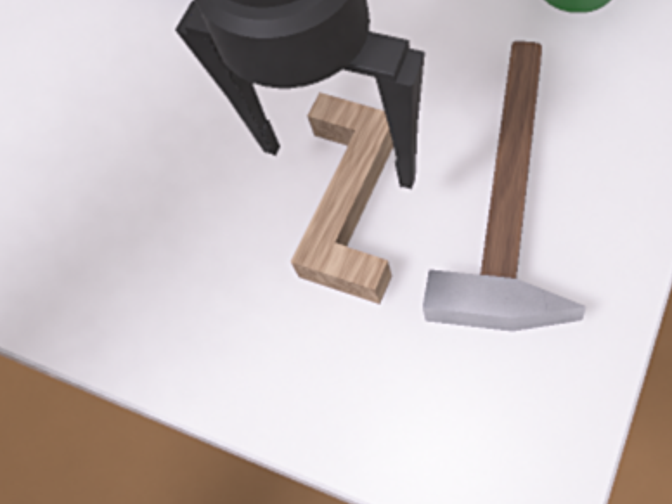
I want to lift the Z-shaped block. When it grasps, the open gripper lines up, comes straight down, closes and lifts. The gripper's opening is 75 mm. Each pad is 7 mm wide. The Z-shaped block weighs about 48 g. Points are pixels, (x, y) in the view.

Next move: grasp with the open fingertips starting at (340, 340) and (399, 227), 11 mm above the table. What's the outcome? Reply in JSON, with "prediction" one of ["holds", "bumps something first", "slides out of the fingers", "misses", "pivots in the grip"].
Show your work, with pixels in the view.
Way in: clear.
The fingers overlap it by 13 mm from their tips.
Width at the pads: 19 mm
Once gripped, the pads press on it head-on.
Weight: about 48 g
Center of mass: (348, 193), 58 mm horizontally from the middle of where it's gripped
The pads can hold that.
Answer: {"prediction": "holds"}
